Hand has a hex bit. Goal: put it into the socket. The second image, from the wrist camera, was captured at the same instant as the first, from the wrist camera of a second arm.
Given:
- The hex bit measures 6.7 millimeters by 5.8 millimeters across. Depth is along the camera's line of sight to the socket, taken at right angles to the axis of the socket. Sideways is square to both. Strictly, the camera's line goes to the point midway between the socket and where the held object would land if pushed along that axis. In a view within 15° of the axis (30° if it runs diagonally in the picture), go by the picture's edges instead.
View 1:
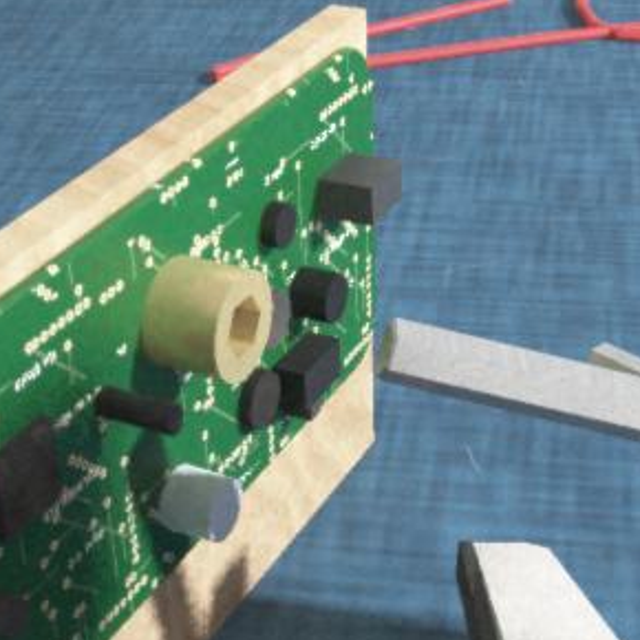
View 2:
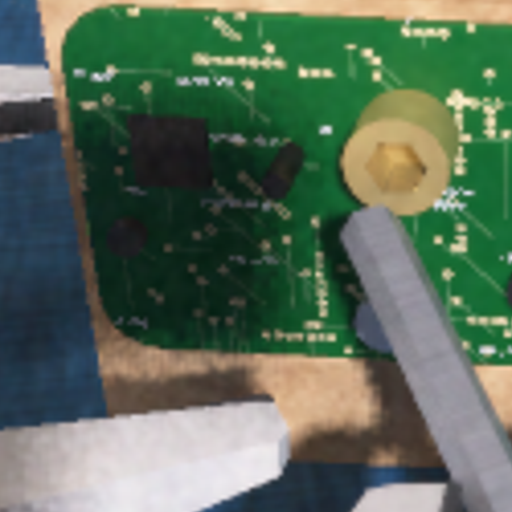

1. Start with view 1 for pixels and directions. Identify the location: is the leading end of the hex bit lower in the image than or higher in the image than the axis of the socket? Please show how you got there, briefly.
Leading end at (384, 348), socket at (244, 327)
Gap along the axis ≈ 16.5 mm
Pushed straight in, it lands at (243, 316)
Its miss has a component of 9.9 px toward the top of the picture
Scale that way ≈ 9.34 px/mm
Offset = 9.9 / 9.34 = 1.1 mm
Answer: Higher
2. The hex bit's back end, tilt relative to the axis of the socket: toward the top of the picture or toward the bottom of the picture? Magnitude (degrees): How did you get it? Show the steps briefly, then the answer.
Leading end at (384, 348)
20 mm back along its center line: (568, 392)
If it were straight, that would be at (575, 391)
The difference has a component of 2.5 px toward the bottom of the picture
At about 10.04 px/mm, that's 2.5 / 10.04 = 0.2 mm
Its back end leans asin(0.2 / 20) = 1° that way, so its leading end points toward the top of the picture
Answer: 1° down
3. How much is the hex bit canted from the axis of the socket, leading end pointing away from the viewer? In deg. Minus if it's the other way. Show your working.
If it were straight, the hex bit would be seen about 69° from end-on
It's seen about 103° from end-on
Its back end leans 103 - 69 = 34° away from the viewer, so its leading end points toward the viewer
Answer: -34
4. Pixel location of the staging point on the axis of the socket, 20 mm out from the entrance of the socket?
(416, 366)
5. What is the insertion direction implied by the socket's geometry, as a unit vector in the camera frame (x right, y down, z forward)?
[-0.86, -0.21, 0.46]
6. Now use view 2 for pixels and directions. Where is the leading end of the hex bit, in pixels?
(368, 223)
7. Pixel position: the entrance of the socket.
(396, 168)
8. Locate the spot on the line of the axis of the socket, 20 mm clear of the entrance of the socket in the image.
(363, 249)
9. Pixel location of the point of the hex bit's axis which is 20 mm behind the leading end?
(434, 360)
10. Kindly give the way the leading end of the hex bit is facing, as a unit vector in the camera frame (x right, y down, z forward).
[-0.43, -0.72, 0.54]
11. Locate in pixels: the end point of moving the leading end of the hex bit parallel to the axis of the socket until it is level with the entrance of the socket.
(395, 158)
